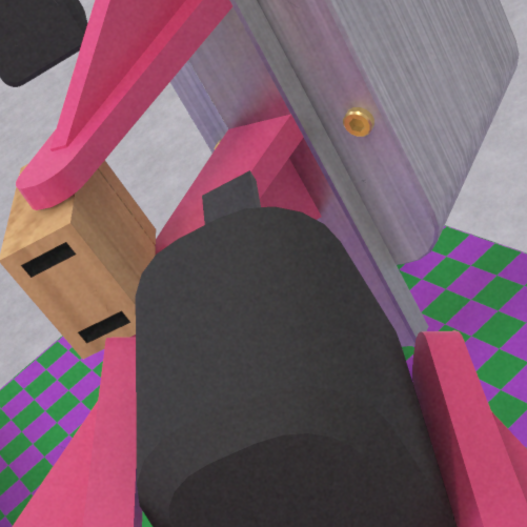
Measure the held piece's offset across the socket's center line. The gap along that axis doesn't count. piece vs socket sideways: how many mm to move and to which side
21.7 mm, left
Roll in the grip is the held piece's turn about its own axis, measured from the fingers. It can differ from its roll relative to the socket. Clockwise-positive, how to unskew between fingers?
+30°
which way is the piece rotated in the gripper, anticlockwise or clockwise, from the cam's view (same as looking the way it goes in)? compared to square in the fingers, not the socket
anticlockwise
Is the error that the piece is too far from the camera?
No
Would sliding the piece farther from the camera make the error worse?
No
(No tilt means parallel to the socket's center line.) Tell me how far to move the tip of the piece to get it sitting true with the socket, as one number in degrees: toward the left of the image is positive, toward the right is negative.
-2°
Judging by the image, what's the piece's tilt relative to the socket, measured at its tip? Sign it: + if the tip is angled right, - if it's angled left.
-2°
